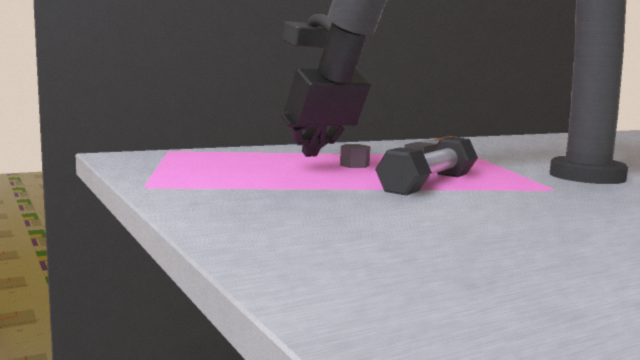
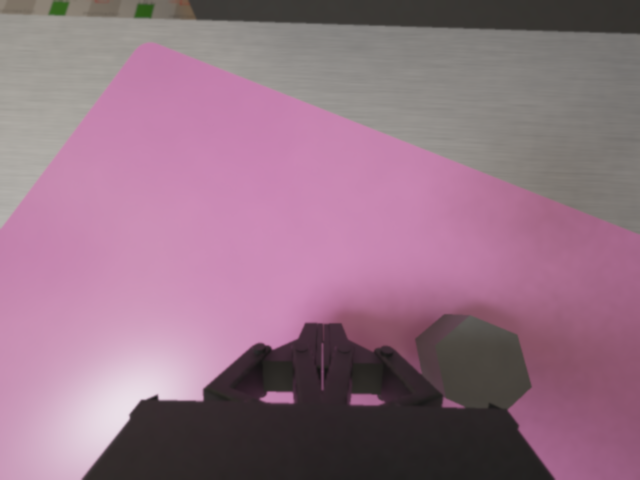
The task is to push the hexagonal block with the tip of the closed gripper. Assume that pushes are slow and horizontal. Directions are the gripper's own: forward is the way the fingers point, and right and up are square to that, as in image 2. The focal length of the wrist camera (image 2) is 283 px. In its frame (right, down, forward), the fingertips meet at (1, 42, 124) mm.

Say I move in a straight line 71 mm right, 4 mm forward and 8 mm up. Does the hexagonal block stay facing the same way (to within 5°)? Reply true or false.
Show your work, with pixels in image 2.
The push goes from (323, 335) to (483, 317).
In image 2, it goes mostly right.
The center of mass is at (466, 360). Projected to the push's height, it's at (471, 361).
The push's line passes above the center of mass.
Pushing right, above the center of mass, turns it clockwise.
Answer: false
